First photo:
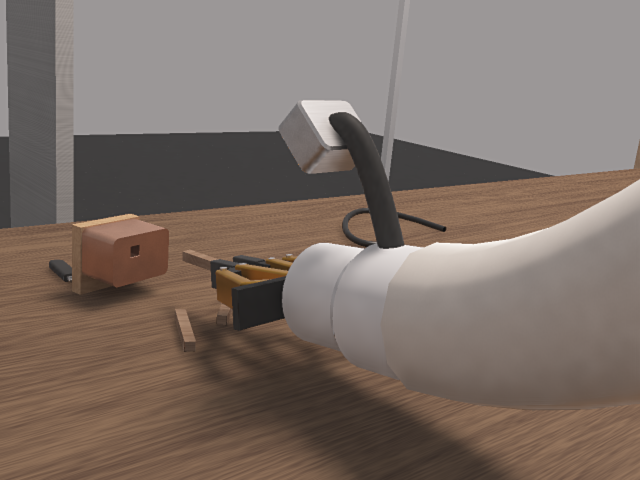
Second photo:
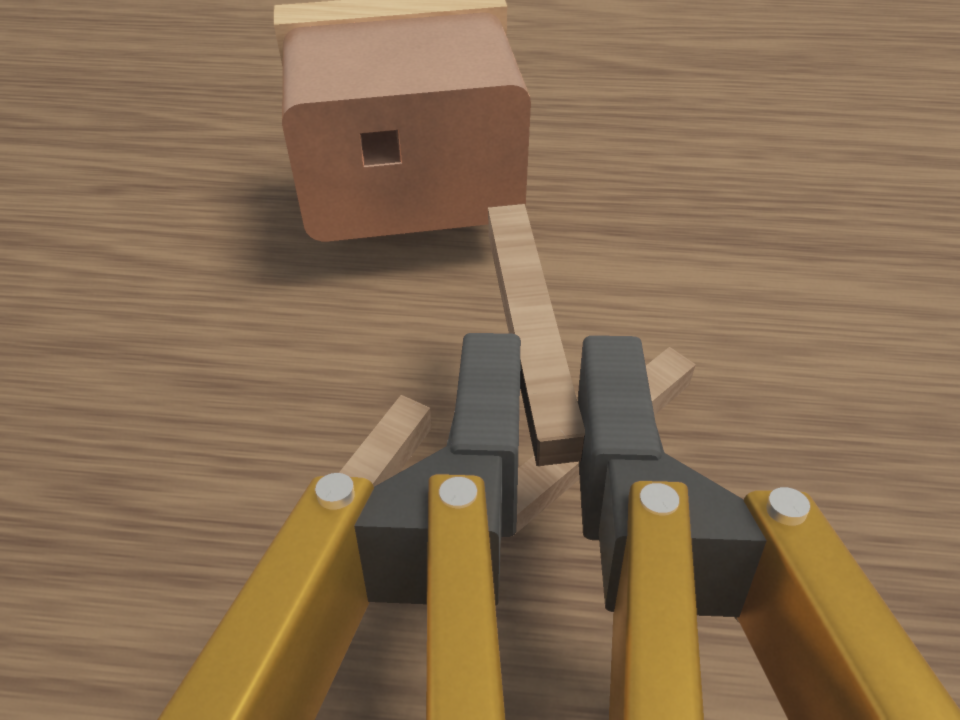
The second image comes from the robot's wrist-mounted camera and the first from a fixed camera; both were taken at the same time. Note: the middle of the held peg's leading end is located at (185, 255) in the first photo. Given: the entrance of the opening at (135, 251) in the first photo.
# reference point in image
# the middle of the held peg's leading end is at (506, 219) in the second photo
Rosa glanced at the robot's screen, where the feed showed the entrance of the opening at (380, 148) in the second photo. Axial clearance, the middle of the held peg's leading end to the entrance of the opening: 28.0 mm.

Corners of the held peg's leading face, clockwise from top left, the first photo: (182, 251), (189, 249), (189, 258), (182, 260)
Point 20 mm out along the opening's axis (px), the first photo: (154, 258)
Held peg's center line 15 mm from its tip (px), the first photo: (200, 260)
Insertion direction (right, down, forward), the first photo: [-0.81, -0.23, 0.54]
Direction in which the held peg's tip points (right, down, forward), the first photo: [-0.79, -0.24, 0.57]
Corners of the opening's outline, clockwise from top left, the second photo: (360, 134), (397, 130), (400, 162), (364, 166)
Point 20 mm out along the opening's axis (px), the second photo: (388, 205)
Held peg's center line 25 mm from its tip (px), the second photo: (527, 309)
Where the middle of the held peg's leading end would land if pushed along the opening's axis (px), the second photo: (482, 139)
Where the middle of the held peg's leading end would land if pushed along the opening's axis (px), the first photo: (158, 245)
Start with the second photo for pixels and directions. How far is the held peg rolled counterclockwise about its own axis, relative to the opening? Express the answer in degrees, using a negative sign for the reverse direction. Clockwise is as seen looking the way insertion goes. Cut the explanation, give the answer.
1
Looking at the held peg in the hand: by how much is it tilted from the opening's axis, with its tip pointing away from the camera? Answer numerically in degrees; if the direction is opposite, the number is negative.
0
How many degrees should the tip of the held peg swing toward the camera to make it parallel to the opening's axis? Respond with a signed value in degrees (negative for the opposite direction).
0
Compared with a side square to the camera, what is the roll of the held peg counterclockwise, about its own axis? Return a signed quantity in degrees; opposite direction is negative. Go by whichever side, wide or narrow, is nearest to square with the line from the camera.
-11
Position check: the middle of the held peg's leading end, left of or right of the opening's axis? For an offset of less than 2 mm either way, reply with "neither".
Right
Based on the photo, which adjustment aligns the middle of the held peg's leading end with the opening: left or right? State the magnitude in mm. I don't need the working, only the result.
Left, 22 mm
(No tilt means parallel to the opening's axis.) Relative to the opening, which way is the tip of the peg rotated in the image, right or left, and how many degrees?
Right, 2 degrees
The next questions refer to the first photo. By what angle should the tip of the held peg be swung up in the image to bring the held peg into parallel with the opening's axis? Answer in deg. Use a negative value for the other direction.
-1
